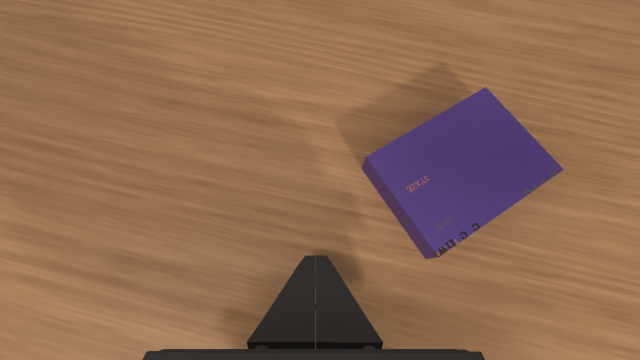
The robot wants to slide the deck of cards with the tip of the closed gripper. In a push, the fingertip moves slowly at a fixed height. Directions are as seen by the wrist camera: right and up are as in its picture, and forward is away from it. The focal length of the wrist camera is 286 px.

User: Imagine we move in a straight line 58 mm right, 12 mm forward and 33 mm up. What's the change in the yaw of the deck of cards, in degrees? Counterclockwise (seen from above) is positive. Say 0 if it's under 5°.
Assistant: 0

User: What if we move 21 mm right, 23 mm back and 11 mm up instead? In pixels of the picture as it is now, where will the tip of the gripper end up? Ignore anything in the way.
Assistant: [365, 245]

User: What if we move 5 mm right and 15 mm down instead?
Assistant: [326, 287]

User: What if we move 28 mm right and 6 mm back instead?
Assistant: [374, 260]
